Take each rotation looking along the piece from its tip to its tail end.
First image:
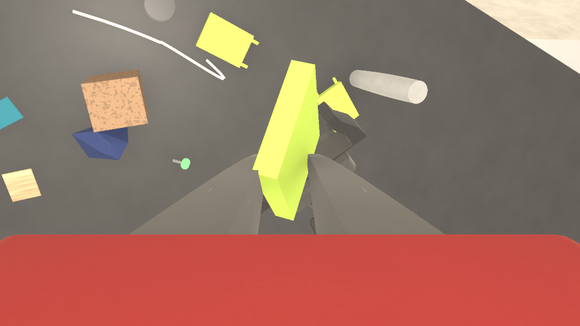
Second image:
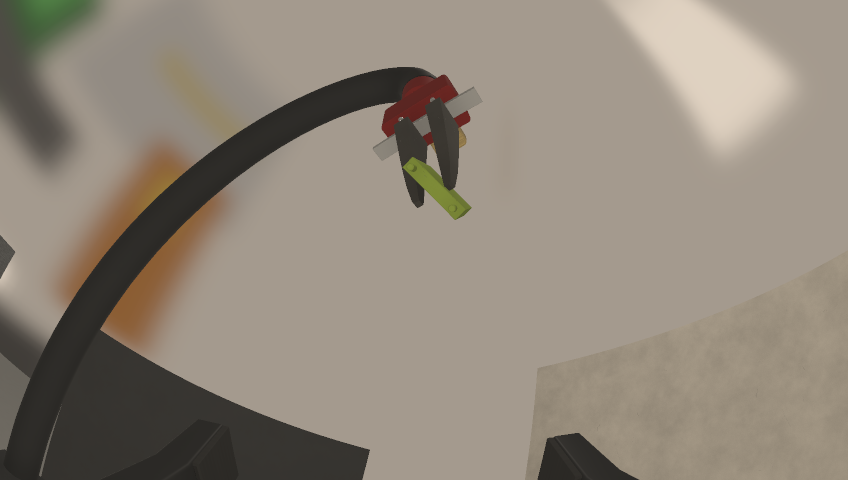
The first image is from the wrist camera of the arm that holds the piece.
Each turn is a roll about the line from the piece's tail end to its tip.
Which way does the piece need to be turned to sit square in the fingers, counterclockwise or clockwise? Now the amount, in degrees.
Clockwise, 17°
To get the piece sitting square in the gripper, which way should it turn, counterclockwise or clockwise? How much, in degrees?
Clockwise, 17°
